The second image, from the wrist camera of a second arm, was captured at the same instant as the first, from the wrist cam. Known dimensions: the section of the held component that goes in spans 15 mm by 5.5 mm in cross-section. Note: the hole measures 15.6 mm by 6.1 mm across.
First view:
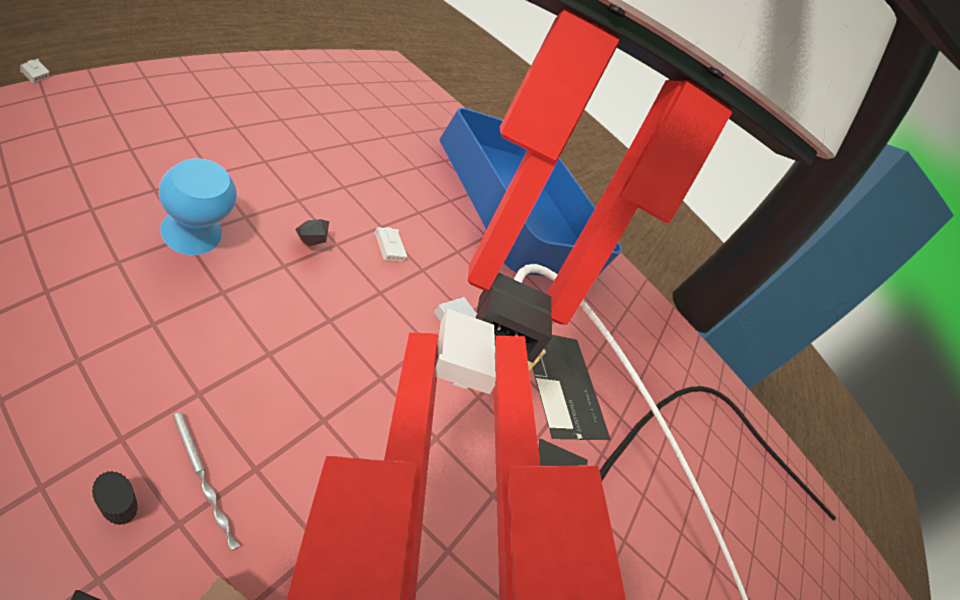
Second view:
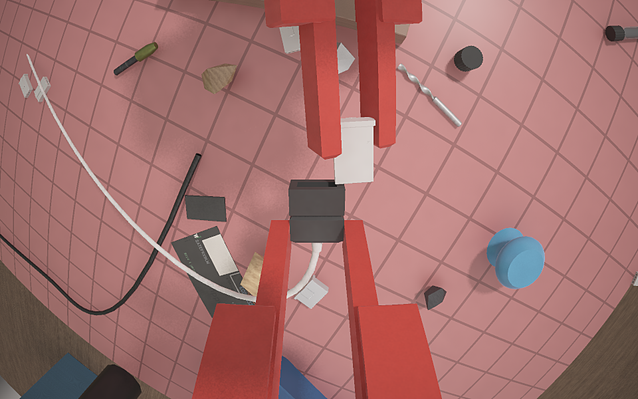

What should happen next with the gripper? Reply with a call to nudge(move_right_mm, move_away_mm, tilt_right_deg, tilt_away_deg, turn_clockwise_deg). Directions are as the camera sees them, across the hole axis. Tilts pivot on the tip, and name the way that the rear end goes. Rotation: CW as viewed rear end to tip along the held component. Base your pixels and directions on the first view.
nudge(14.0, 4.3, -6, 5, 2)

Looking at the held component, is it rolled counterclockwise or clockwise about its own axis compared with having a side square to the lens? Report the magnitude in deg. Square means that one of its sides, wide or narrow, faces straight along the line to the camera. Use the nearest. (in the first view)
clockwise, 21°

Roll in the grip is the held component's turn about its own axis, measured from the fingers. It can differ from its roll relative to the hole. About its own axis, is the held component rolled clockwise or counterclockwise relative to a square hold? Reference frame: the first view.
clockwise
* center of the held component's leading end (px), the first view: (467, 323)
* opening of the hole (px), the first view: (511, 337)
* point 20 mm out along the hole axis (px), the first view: (507, 384)
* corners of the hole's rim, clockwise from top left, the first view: (493, 321), (538, 340), (529, 353), (484, 334)
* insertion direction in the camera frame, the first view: [0.11, -0.56, 0.82]
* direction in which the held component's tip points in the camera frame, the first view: [0.01, -0.50, 0.87]
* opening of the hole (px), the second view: (316, 184)
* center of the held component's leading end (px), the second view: (353, 180)
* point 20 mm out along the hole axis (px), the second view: (316, 134)
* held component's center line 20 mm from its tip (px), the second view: (352, 132)
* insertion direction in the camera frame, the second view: [0.00, 0.94, 0.33]
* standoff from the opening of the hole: 1 mm
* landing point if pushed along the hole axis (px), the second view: (353, 183)
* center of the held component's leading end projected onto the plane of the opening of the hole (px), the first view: (467, 320)
